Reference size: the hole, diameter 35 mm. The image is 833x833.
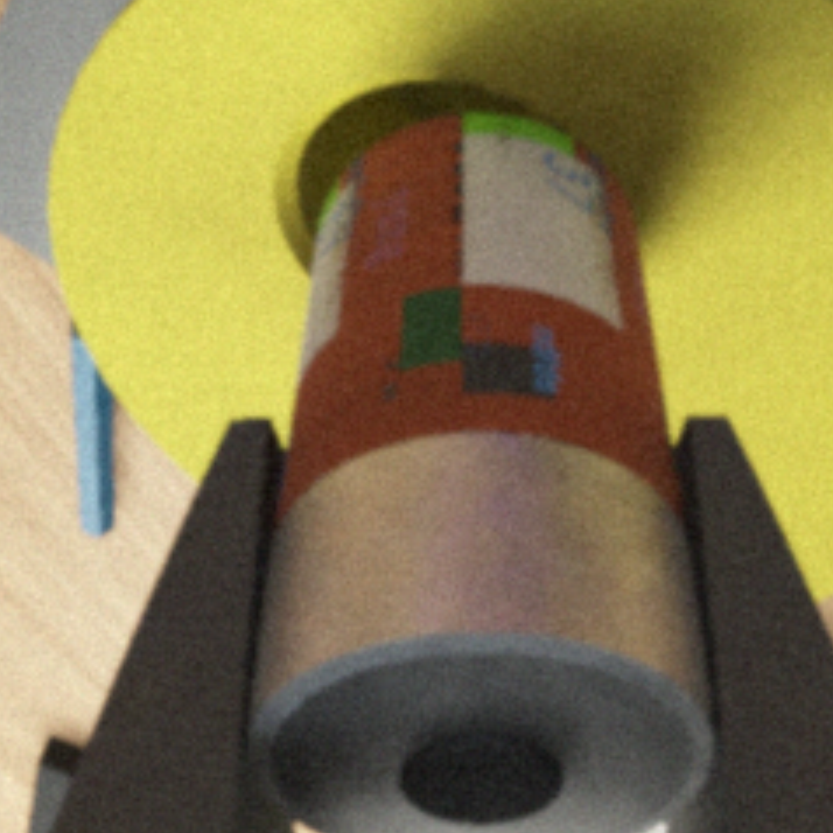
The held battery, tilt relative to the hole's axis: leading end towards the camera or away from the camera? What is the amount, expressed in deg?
away, 8°
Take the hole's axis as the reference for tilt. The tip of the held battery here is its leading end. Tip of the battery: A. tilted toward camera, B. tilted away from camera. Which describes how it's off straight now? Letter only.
B
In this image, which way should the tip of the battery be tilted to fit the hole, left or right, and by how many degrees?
Right, 11 degrees
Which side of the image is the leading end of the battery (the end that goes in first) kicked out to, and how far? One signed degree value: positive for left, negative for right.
11°
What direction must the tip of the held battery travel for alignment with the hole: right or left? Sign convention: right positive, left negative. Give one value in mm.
-4.1
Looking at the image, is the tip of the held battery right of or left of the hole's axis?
right
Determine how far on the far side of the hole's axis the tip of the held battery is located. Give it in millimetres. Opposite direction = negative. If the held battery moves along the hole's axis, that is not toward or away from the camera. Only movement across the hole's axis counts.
-2.7
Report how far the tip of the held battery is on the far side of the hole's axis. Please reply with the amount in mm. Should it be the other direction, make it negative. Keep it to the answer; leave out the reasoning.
-2.7
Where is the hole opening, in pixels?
(444, 226)
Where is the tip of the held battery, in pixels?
(477, 249)
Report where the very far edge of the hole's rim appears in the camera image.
(408, 331)
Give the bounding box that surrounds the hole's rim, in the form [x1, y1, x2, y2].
[291, 91, 605, 343]
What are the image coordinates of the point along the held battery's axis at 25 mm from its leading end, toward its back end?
(479, 416)
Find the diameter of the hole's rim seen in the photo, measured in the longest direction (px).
323 px
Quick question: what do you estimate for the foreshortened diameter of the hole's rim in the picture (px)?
241 px
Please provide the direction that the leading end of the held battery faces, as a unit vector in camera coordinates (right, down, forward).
[0.01, -0.72, 0.69]
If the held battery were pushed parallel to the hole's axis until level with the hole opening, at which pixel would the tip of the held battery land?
(487, 222)
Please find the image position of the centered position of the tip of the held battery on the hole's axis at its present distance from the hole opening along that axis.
(434, 254)
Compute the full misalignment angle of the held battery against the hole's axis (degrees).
13°
